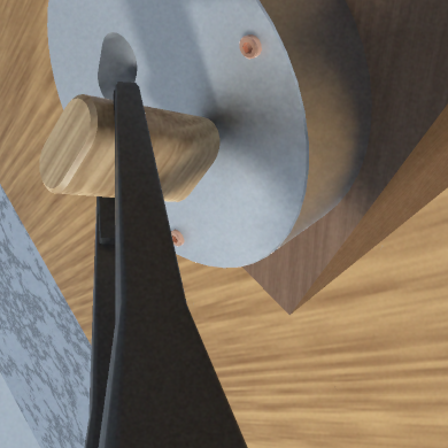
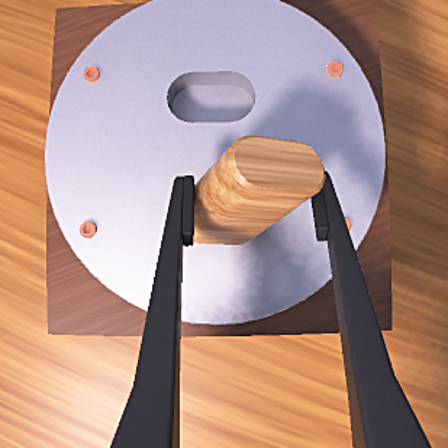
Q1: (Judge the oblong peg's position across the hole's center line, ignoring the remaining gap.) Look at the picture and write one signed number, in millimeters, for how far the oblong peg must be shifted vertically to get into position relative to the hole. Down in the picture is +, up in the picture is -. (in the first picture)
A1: -30 mm
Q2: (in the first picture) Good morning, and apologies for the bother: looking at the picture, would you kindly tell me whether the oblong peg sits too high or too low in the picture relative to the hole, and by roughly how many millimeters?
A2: Too low, by 30 mm
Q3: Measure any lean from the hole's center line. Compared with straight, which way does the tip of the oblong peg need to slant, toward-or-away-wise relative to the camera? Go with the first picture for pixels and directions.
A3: Toward the camera
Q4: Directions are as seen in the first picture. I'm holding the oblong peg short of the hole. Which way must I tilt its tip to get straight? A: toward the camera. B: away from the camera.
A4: A
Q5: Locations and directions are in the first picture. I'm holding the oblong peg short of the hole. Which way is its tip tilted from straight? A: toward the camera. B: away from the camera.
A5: B
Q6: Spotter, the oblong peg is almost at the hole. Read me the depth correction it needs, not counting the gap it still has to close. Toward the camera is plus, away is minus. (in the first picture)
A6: -21 mm
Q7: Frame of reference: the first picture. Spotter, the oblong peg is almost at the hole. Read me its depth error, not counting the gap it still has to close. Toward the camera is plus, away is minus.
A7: +21 mm
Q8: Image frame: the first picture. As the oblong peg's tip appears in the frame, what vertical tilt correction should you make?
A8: Tip tilted up
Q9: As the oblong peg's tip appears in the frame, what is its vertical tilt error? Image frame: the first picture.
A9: Tip tilted down
